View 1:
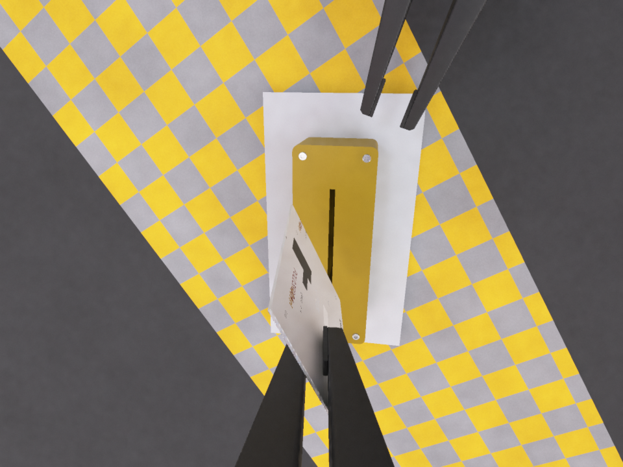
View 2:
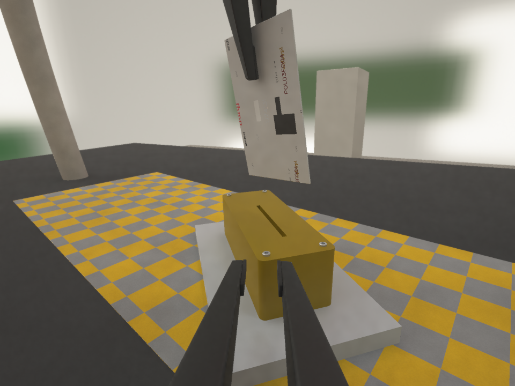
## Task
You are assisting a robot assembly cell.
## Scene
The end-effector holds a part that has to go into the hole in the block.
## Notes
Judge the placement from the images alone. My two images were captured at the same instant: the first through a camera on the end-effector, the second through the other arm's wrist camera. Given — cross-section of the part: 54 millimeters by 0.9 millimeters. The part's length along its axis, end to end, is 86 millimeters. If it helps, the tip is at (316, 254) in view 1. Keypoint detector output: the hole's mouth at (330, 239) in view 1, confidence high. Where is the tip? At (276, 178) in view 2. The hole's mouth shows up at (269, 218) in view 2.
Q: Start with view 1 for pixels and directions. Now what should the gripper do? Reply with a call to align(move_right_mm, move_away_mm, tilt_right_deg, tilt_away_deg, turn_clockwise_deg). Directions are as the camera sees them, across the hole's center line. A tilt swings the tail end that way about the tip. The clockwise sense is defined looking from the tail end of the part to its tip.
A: align(4.6, 2.0, -8, 2, 25)

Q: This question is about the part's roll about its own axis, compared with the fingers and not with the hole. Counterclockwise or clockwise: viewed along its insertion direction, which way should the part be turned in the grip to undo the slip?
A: It should be turned clockwise in the grip.
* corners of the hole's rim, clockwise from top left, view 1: (329, 189), (335, 189), (332, 285), (327, 285)
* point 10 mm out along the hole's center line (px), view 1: (328, 246)
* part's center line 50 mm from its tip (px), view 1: (316, 314)
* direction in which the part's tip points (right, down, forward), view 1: [0.01, -0.36, 0.93]
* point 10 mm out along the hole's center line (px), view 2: (269, 204)
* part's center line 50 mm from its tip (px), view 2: (264, 96)
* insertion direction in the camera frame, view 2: [0.02, 0.95, 0.30]
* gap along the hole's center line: 28 mm
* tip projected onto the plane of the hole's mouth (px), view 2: (276, 219)
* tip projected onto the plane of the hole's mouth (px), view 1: (324, 233)

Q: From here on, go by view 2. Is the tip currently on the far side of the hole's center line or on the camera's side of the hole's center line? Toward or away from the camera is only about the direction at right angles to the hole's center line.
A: camera's side
